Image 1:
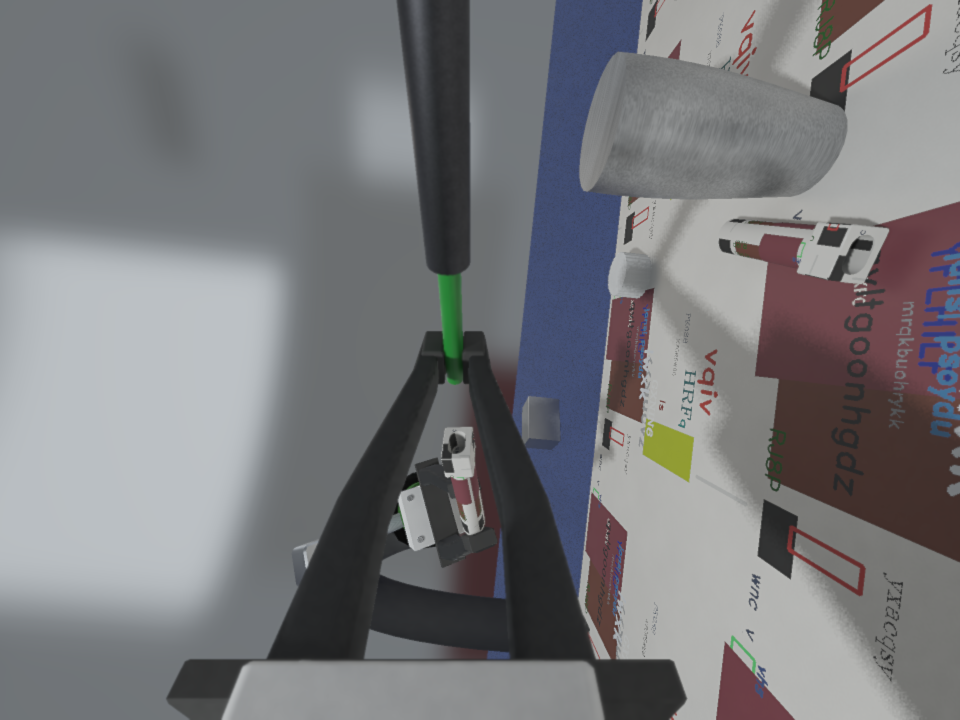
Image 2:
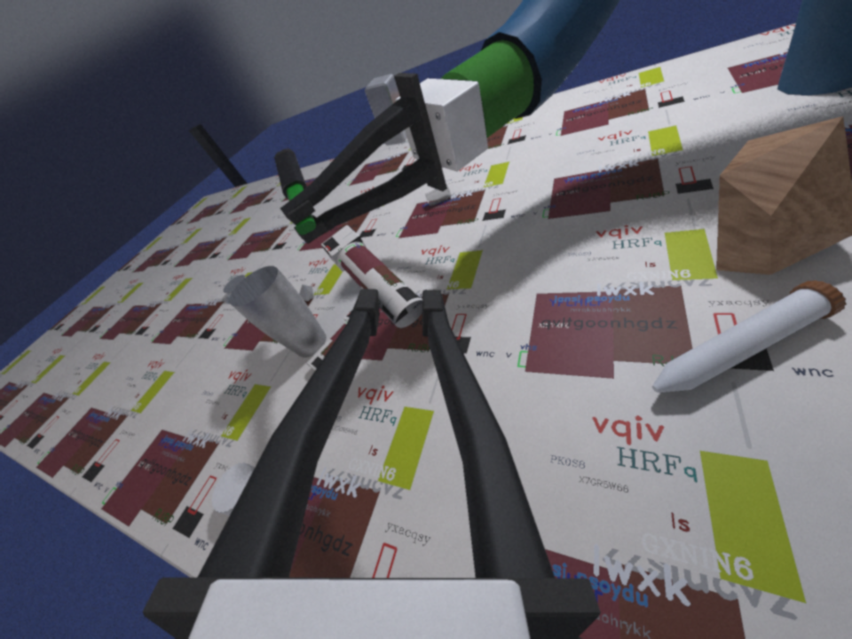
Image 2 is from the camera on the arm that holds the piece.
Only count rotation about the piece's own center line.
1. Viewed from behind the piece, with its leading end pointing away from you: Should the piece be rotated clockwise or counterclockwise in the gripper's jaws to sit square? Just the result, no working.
Clockwise
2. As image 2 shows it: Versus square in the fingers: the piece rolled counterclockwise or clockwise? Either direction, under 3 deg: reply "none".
Counterclockwise
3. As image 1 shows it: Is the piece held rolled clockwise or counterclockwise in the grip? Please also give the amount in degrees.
20 deg clockwise
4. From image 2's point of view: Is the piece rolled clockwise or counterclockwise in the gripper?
Counterclockwise
